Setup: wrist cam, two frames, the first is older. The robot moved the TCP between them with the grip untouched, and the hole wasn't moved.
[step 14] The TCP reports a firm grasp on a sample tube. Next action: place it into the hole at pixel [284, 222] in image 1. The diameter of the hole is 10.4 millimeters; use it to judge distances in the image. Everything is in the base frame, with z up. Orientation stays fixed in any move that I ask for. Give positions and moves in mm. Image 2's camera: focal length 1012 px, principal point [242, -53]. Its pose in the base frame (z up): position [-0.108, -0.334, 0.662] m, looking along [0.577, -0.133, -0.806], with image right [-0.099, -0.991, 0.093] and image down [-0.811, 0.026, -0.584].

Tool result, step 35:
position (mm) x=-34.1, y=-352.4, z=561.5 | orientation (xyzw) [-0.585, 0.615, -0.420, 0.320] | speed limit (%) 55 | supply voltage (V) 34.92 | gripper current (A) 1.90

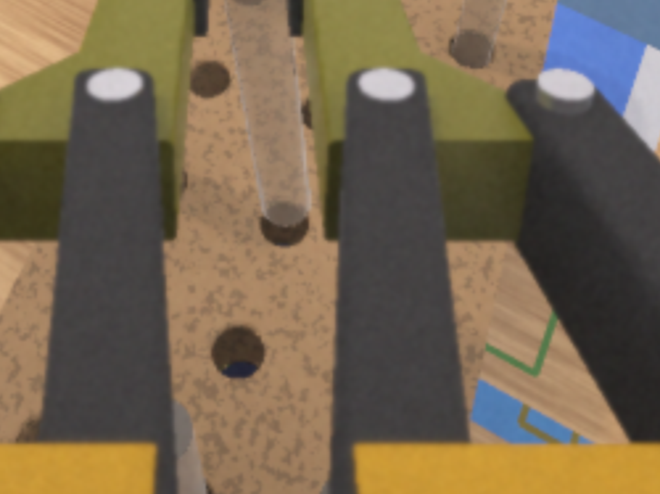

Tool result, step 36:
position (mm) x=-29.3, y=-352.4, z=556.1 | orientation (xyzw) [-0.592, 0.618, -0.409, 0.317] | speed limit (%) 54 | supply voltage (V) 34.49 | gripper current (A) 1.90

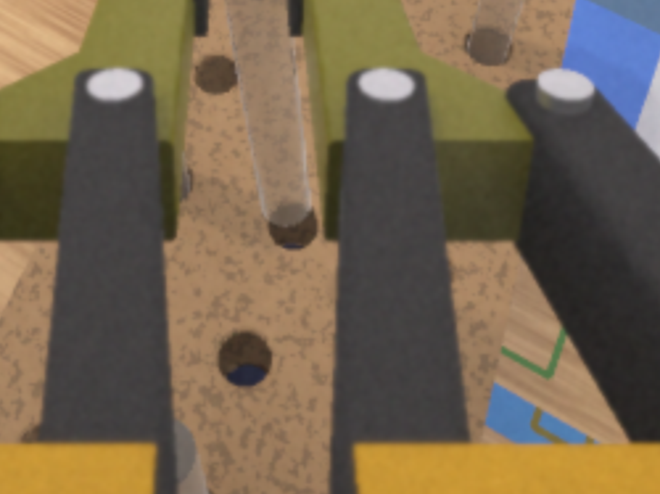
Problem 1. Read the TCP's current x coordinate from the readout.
-29.3 mm
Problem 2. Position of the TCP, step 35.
x=-34.1, y=-352.4, z=561.5
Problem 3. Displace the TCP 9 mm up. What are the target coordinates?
x=-29.3, y=-352.4, z=565.1
